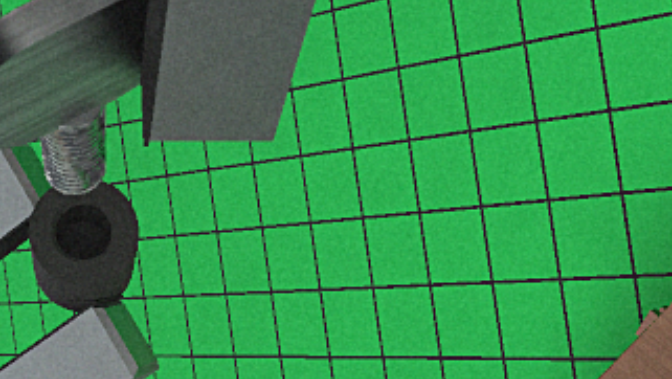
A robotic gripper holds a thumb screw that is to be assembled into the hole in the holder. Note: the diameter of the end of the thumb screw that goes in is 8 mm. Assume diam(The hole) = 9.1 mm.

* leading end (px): (74, 168)
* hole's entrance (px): (83, 230)
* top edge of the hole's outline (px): (83, 203)
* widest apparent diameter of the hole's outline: 57 px
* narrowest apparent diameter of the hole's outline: 55 px
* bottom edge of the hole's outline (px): (83, 258)
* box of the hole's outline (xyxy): [55, 203, 111, 258]
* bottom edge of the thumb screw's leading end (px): (74, 195)
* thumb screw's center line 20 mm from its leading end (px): (70, 86)
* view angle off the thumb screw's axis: 27°
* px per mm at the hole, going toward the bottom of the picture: 6.1
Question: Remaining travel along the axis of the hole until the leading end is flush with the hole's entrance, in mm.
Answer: Hard to tell when looking along the axis: roughly 41 to 64 mm. A side view would settle it.
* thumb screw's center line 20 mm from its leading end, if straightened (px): (73, 117)
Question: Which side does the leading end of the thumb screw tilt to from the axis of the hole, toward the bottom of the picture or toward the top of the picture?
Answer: down
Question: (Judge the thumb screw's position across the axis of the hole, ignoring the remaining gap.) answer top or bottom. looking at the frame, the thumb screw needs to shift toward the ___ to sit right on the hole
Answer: top
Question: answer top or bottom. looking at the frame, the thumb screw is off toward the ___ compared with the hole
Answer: bottom
